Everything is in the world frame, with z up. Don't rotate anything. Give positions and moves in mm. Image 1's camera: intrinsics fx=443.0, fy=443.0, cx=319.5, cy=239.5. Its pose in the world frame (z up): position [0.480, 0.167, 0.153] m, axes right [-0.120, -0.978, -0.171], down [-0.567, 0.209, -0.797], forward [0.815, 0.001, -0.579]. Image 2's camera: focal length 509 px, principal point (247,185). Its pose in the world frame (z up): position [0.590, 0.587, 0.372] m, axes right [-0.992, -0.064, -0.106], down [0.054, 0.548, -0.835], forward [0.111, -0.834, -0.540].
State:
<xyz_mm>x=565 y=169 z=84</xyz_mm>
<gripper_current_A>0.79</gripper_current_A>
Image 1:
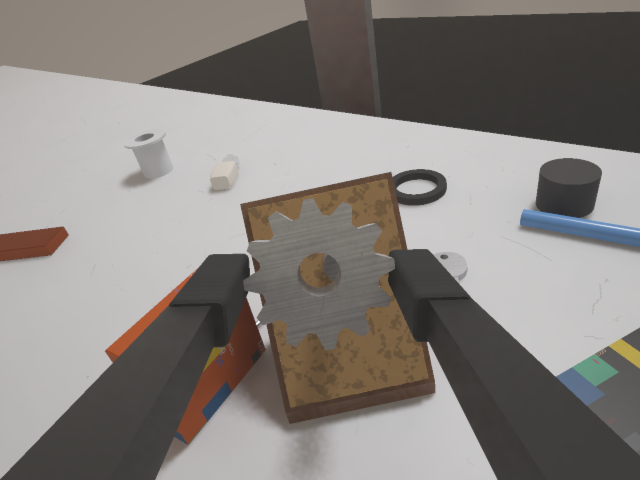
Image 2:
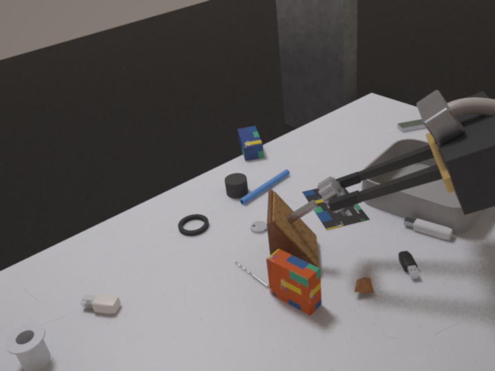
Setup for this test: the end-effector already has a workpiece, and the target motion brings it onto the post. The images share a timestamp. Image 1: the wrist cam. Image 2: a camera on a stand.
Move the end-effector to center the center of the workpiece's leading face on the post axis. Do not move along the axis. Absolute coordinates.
x=564 y=163 z=83
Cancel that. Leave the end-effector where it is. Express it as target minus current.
x=0 y=0 z=0
